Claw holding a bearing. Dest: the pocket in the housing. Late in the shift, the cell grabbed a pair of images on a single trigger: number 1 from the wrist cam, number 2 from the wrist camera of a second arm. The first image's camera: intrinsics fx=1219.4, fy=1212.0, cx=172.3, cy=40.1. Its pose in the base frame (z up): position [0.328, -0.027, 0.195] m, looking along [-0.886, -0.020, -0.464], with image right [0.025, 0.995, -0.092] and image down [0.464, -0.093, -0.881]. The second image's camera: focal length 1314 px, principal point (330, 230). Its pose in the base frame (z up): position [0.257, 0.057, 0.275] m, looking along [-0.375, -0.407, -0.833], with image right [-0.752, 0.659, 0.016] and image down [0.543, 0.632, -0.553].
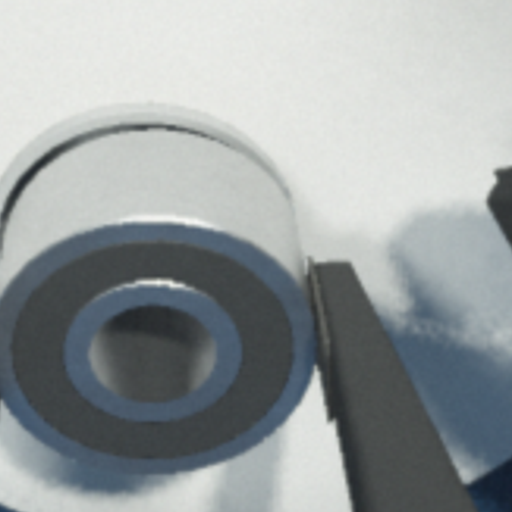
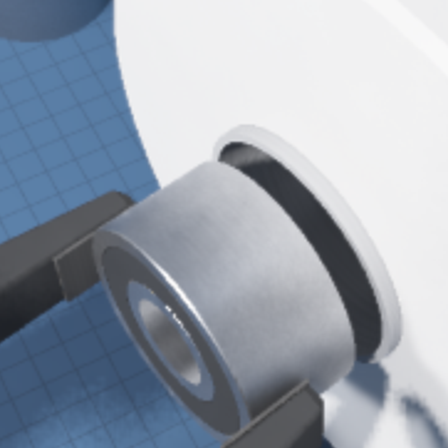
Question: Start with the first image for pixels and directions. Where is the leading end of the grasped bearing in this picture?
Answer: (152, 257)
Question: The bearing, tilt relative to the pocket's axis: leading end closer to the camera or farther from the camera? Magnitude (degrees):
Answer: farther, 1.5°
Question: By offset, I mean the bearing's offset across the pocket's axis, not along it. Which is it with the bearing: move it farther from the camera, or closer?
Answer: Move it farther from the camera, 3.5 mm.
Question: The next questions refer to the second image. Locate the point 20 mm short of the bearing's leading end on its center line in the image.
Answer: (176, 337)
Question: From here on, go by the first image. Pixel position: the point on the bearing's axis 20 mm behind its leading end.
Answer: (152, 348)
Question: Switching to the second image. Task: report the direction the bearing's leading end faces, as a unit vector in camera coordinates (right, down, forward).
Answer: [0.75, -0.52, 0.39]
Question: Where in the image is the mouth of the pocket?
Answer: (296, 251)
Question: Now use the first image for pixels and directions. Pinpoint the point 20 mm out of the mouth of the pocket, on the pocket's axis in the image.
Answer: (142, 333)
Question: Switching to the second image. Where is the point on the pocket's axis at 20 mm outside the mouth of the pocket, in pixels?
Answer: (207, 316)
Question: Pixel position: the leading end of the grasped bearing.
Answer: (270, 271)
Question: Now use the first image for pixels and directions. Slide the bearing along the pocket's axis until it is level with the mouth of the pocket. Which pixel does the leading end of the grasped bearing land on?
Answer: (152, 226)
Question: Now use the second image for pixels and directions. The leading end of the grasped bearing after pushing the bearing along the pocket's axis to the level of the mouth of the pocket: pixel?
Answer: (303, 247)
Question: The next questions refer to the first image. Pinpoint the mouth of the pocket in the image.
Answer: (142, 245)
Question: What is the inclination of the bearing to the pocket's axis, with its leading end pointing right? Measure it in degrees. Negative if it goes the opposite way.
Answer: 0.5
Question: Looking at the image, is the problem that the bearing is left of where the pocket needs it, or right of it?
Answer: It's right of it.
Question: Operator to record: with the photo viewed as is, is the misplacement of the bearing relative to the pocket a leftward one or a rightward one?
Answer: Rightward
